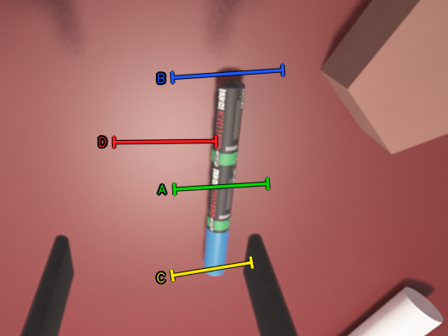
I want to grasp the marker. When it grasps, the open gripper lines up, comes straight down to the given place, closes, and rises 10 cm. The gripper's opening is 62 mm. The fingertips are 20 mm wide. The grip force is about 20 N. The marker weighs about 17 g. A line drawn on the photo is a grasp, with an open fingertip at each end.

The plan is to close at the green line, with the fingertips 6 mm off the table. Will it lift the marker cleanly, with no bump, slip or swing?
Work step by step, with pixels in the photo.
Open fingertips: [174, 189] and [267, 183]
Way in: clear.
The fingers overlap it by 11 mm from their tips.
Width at the pads: 16 mm
Once gripped, the pads press on it head-on.
Weight: about 17 g
Center of mass: [221, 190], 2 mm horizontally from the middle of where it's gripped
The pads can hold that.
Answer: Yes
